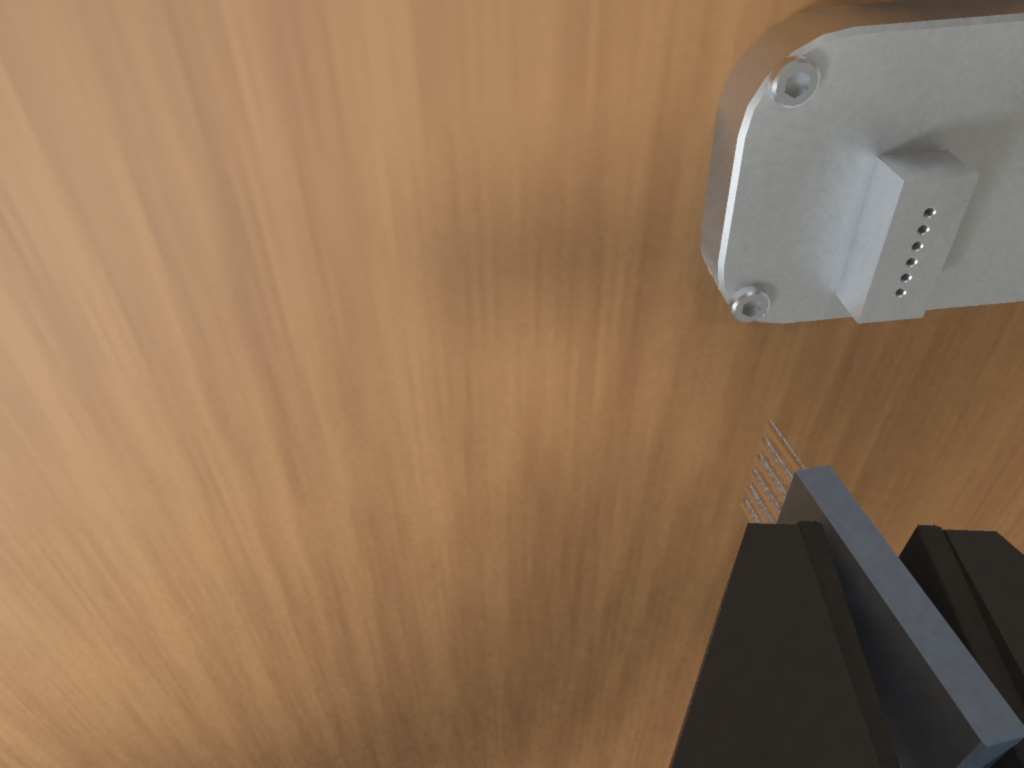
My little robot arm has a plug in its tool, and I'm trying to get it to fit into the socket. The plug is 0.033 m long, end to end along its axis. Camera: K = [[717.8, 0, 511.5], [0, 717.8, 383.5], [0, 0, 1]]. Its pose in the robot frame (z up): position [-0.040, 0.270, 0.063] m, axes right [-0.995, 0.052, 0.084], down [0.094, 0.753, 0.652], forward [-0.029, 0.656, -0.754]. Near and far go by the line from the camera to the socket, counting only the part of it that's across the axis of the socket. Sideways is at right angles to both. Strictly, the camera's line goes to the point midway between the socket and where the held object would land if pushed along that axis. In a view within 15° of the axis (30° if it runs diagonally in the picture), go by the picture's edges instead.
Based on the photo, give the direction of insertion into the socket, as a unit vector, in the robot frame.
[0.00, 0.00, -1.00]
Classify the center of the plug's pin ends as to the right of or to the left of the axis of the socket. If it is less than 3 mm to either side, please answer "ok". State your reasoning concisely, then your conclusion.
Tip at (755, 465), socket at (914, 254)
Gap along the axis ≈ 30.7 mm
Pushed straight in, it lands at (681, 305)
Its miss has a component of 219.9 px to the left
Scale that way ≈ 7.7 px/mm
Offset = 219.9 / 7.7 = 28.6 mm
So: left
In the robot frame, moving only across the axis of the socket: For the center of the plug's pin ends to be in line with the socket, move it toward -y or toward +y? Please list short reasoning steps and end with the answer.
Move to the right ≈ 28.6 mm, along [-0.79, -0.61, 0.00]
Move further from the camera ≈ 15.5 mm, along [-0.61, 0.79, 0.00]
y: 28.6 × -0.61 + 15.5 × 0.79 = -5.2 mm
So: -y
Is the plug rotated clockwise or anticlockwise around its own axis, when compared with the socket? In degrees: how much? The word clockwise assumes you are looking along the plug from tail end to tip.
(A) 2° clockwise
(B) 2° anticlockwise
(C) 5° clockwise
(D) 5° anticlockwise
A
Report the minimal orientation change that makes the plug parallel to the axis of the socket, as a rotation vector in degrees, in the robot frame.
[0, 7, 0]
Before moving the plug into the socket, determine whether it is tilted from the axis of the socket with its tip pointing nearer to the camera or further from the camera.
nearer
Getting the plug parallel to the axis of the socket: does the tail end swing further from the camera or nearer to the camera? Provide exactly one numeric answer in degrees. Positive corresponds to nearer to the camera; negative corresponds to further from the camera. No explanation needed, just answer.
5
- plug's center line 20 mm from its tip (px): (858, 627)
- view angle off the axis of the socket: 45°
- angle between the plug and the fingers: 15°
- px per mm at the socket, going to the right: 8.2
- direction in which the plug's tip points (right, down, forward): [-0.21, -0.64, 0.74]
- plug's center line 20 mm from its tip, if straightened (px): (831, 631)
